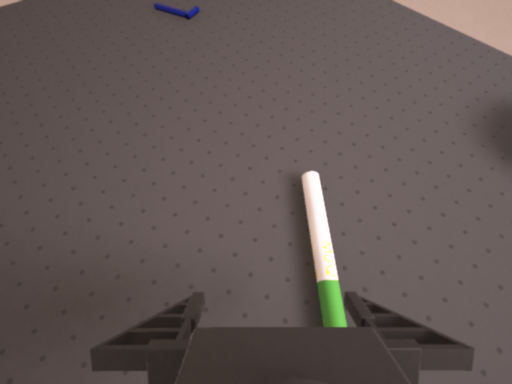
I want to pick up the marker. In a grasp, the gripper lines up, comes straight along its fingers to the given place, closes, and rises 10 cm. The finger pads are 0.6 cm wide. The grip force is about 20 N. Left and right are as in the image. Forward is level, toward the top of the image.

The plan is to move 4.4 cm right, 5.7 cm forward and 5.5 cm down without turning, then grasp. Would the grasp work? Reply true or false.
true

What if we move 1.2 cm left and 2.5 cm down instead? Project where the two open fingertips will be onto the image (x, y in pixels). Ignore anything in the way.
[191, 306] and [314, 305]

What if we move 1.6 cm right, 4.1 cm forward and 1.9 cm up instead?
[233, 219] and [367, 219]

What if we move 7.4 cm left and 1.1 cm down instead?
[84, 302] and [216, 301]

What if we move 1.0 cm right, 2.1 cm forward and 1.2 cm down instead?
[226, 267] and [348, 267]

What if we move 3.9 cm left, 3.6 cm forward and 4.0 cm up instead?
[123, 208] and [277, 207]

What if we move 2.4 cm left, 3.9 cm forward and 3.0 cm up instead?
[160, 212] and [303, 212]
